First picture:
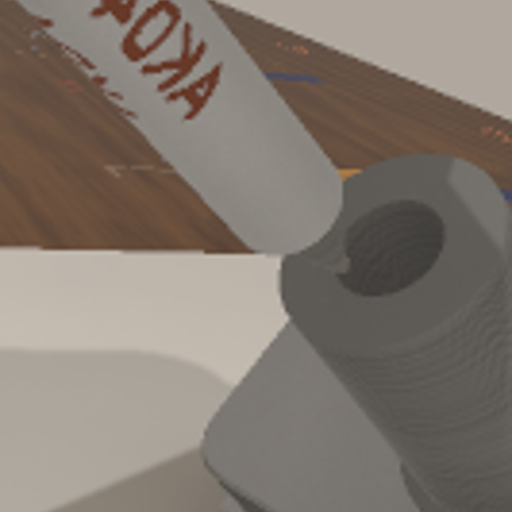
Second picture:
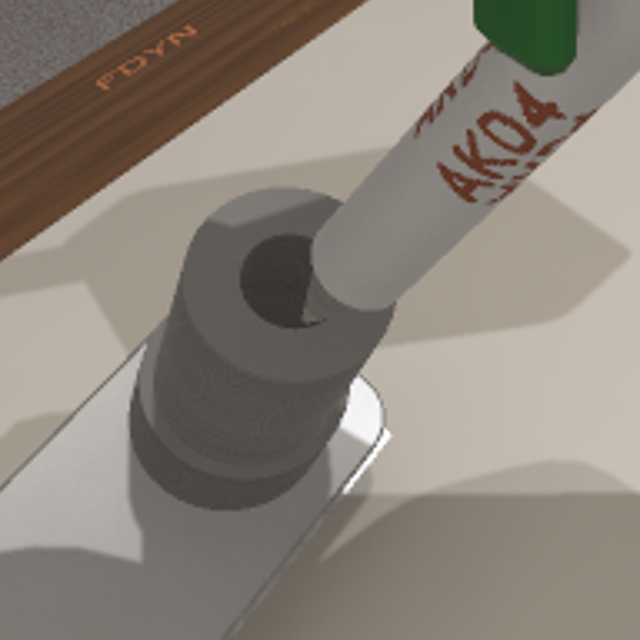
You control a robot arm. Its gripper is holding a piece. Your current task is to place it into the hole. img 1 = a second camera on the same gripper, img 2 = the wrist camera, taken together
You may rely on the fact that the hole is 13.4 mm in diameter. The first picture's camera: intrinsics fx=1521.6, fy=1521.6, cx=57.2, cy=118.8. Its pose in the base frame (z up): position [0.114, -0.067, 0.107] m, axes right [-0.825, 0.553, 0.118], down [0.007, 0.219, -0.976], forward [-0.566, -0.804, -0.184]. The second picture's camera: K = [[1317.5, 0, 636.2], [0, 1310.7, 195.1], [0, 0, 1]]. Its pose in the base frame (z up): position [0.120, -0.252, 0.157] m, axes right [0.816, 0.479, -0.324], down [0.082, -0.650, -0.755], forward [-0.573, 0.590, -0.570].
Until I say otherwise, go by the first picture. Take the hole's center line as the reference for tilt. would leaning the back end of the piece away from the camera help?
yes

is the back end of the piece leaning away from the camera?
no

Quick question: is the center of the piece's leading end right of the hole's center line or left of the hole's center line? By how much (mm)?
Left, 5.5 mm
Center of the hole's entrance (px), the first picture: (388,247)
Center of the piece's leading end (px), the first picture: (343,268)
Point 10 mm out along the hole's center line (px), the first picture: (350,192)
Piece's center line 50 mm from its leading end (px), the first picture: (138,27)
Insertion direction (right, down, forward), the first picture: [0.53, 0.65, 0.54]
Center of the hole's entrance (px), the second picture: (293,280)
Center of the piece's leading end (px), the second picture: (306,318)
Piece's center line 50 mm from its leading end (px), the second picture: (501,117)
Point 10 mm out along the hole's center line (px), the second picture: (308,249)
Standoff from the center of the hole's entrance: 0.3 mm
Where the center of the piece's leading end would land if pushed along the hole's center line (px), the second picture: (306,319)
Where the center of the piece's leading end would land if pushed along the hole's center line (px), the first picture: (344,270)

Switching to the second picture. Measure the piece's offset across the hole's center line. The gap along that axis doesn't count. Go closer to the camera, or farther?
Farther.

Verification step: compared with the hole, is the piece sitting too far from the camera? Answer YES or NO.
NO
